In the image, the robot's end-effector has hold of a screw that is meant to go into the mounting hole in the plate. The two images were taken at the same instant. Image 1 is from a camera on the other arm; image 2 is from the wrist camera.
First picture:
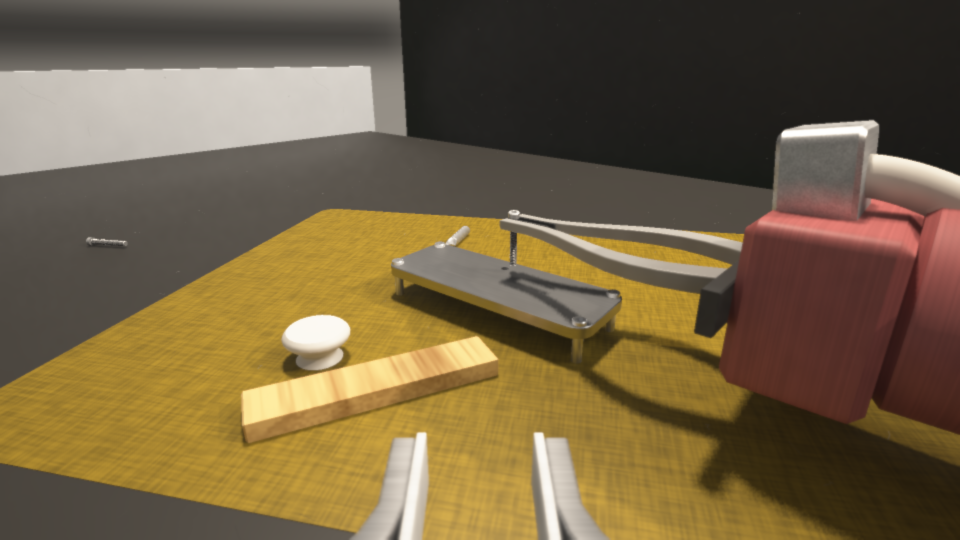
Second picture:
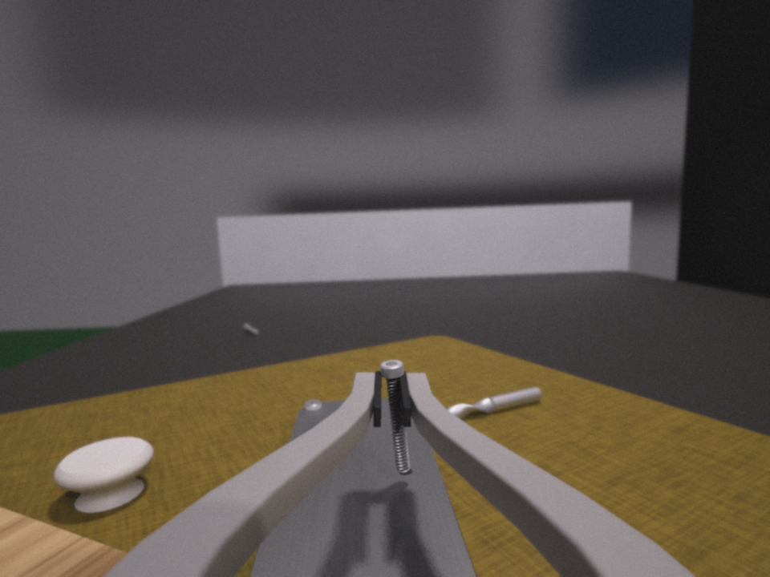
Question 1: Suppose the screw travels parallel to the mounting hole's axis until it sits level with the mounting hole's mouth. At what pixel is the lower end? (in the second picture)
(403, 483)
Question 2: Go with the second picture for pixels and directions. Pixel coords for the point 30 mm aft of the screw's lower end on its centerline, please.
(391, 368)
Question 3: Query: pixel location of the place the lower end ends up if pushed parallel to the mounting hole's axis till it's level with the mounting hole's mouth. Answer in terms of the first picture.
(512, 271)
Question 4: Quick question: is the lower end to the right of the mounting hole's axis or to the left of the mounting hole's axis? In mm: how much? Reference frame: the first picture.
Right, 4.6 mm
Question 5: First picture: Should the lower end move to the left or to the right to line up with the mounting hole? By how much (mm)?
Left, 4.6 mm
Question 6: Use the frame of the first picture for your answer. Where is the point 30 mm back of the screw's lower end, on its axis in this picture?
(513, 214)
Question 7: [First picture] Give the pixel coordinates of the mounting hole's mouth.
(504, 268)
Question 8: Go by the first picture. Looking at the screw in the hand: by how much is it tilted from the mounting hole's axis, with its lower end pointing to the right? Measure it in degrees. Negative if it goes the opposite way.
+1
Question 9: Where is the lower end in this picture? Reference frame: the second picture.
(403, 469)
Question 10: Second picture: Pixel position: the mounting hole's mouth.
(405, 471)
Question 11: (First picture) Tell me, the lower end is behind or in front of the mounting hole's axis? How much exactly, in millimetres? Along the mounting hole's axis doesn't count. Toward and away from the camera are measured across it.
In front, 4.6 mm
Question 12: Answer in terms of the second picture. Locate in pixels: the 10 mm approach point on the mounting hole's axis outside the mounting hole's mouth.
(404, 439)
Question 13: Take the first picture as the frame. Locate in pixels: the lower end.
(513, 264)
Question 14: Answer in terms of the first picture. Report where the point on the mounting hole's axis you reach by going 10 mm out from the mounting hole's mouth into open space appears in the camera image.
(505, 252)
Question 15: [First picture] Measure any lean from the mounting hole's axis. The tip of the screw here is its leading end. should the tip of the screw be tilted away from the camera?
no
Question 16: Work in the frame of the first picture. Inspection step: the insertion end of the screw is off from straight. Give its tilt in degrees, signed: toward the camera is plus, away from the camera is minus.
-5°
